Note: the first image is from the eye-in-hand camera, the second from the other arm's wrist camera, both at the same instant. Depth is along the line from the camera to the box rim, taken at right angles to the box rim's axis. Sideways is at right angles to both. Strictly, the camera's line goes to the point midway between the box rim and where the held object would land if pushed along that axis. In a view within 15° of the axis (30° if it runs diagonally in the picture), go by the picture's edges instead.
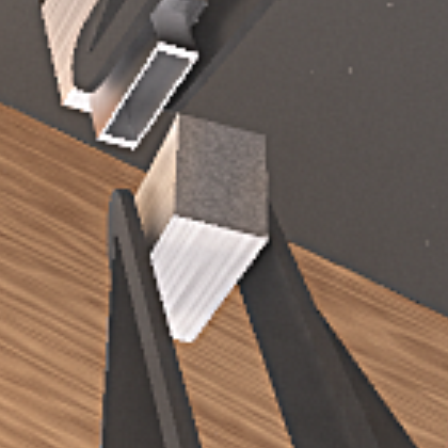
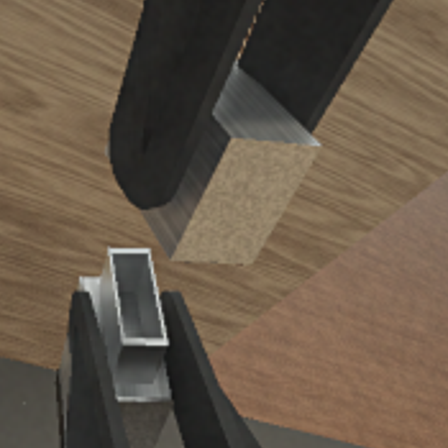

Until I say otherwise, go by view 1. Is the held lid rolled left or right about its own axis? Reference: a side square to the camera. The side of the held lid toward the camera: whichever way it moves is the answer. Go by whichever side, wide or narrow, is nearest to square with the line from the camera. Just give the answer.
right
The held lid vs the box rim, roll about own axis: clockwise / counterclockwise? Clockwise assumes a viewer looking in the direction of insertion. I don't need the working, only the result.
counterclockwise
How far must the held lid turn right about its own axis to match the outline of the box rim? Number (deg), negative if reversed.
11
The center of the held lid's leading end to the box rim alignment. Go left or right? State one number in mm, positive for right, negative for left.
-2
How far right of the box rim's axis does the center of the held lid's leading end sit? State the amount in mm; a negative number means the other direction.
2
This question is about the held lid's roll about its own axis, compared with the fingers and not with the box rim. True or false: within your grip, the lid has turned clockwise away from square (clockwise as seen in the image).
True
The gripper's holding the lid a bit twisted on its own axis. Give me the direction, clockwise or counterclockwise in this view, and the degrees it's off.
Clockwise, 10°
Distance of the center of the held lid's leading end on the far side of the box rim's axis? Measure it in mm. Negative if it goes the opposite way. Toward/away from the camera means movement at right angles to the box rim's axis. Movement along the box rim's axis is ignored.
-2
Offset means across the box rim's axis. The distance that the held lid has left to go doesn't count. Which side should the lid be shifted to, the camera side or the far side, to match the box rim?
The far side, 2 mm.
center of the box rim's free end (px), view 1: (146, 98)
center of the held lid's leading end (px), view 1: (187, 182)
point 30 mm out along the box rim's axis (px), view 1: (183, 215)
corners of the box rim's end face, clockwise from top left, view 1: (159, 42), (199, 54), (134, 148), (97, 139)
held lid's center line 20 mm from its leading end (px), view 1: (183, 281)
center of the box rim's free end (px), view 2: (136, 294)
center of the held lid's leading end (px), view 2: (171, 205)
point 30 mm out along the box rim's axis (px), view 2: (174, 171)
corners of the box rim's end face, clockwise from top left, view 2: (108, 247), (149, 248), (168, 345), (122, 344)
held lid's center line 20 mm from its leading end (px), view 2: (226, 91)
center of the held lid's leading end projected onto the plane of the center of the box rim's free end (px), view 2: (139, 307)
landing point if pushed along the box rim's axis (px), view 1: (154, 84)
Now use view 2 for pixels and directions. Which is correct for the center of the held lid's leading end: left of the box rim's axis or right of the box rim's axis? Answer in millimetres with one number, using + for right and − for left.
1
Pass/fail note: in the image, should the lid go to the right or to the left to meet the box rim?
To the left
